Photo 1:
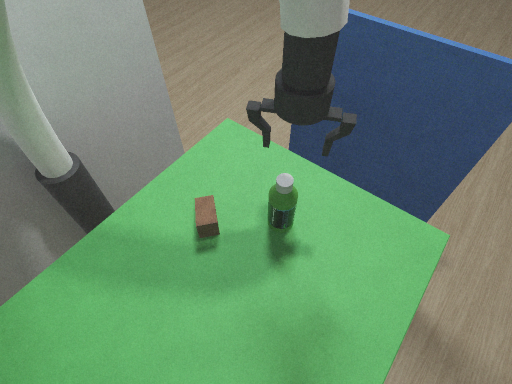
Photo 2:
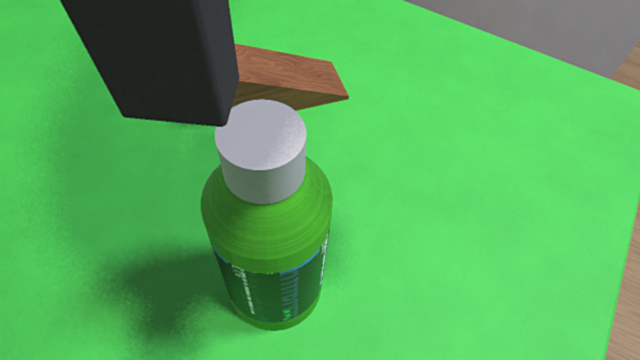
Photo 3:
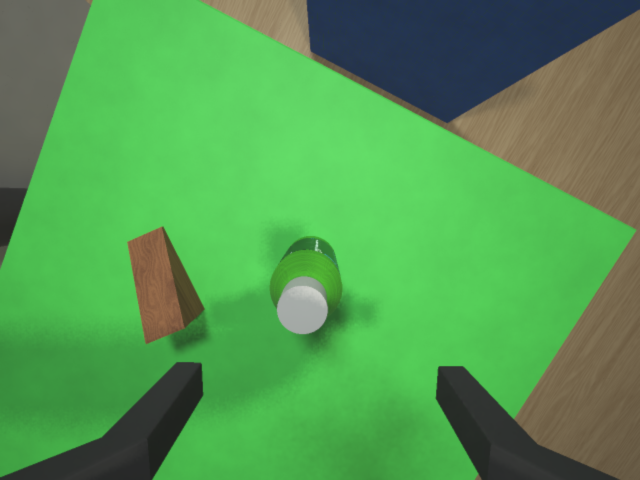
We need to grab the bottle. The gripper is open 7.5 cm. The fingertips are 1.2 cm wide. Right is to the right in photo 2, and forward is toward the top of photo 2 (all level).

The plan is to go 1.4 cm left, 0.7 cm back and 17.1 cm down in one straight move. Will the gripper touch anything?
Yes
